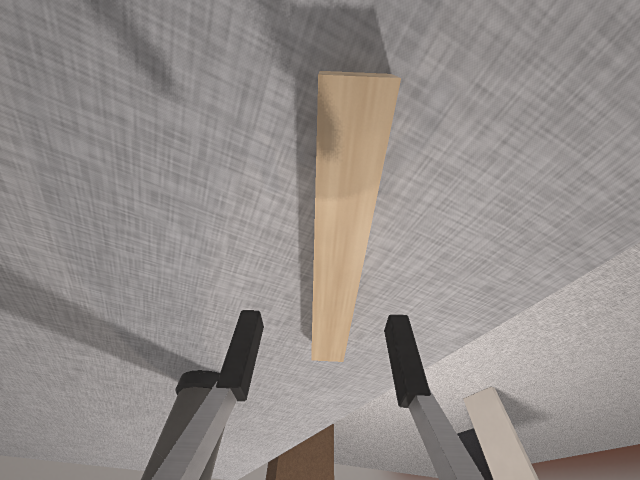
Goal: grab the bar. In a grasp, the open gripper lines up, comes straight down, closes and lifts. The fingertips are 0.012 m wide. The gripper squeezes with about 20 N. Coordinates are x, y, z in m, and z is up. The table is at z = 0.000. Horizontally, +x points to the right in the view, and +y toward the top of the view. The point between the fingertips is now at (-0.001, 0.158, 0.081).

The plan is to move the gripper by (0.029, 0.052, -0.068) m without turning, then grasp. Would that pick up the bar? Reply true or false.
false
